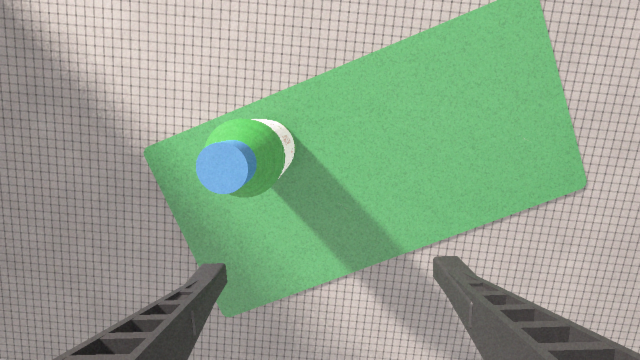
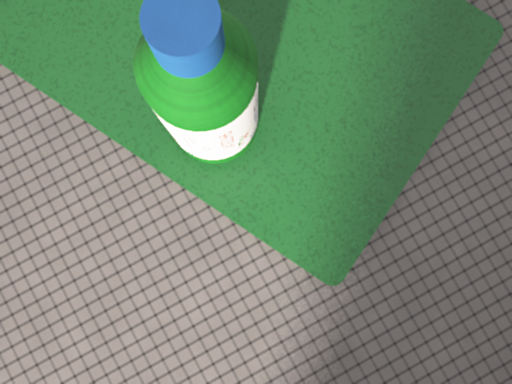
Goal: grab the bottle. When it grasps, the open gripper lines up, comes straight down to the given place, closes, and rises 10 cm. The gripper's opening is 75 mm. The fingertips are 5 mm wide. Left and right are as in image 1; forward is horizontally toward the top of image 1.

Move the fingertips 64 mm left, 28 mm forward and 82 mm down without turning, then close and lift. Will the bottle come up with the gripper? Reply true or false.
true

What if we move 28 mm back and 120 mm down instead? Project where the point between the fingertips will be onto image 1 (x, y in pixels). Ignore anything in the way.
(326, 232)

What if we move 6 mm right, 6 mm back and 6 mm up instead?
(345, 295)
